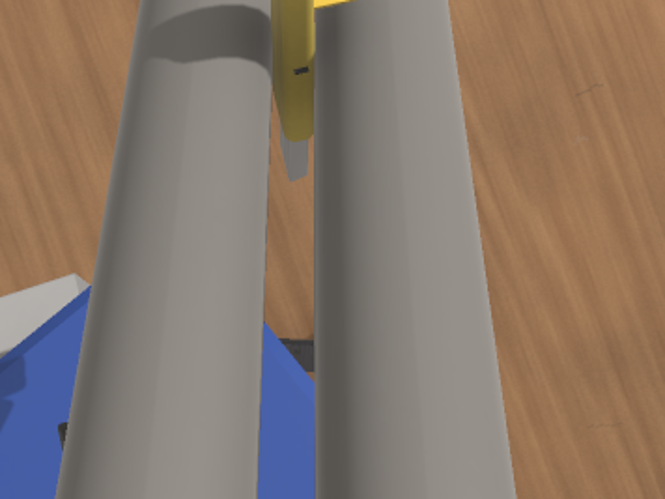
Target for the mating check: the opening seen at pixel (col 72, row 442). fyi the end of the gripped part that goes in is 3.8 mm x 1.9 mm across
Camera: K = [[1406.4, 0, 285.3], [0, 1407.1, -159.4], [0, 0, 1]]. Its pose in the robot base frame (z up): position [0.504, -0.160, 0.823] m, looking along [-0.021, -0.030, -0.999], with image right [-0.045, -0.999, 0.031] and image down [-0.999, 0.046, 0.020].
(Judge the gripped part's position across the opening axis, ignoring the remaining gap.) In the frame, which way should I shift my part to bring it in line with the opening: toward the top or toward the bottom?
bottom
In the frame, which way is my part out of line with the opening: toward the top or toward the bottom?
top
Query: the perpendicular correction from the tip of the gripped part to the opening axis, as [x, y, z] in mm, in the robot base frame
[-15.4, 23.5, 9.8]
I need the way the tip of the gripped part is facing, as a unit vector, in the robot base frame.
[-0.59, -0.01, -0.80]
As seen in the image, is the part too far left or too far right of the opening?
Too far right
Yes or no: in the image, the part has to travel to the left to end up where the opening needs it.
Yes
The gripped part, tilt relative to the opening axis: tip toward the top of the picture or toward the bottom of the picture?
Down
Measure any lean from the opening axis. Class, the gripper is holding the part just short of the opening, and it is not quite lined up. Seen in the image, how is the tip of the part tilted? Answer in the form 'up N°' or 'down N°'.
down 4.0°
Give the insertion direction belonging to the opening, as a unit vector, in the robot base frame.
[-0.54, 0.00, -0.84]
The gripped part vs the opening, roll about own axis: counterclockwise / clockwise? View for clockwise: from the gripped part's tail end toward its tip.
Clockwise
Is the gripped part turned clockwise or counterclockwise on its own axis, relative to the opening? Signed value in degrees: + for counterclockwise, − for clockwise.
-4.7
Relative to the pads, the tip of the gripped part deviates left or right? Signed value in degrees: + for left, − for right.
-0.9
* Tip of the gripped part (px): (294, 161)
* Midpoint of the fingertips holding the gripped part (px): (293, 29)
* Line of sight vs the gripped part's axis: 22.4°
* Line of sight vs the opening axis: 11.3°
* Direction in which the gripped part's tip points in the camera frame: [0.01, 0.58, 0.82]
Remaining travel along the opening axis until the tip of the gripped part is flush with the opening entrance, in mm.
Hard to tell from nearly end-on: about 26 to 43 mm. A side view would help.
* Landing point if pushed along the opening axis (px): (292, 249)
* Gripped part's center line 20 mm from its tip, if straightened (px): (296, 79)
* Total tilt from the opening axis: 4.0°
